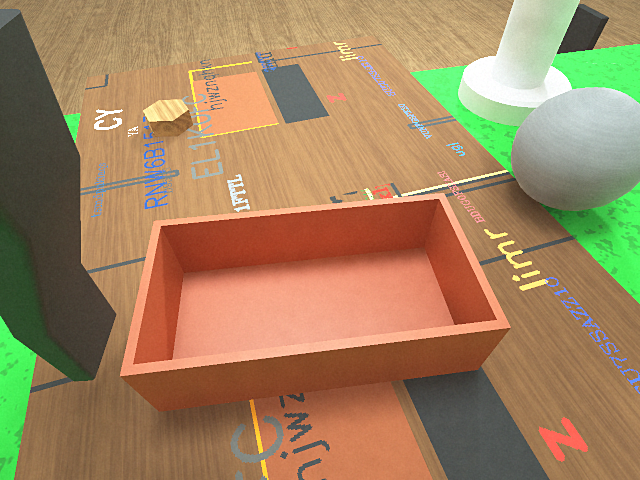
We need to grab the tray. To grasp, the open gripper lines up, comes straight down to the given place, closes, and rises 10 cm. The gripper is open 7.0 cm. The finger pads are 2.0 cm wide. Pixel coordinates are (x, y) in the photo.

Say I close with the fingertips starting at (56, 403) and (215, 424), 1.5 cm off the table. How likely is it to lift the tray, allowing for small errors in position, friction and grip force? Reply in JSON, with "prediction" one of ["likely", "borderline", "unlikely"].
{"prediction": "unlikely"}
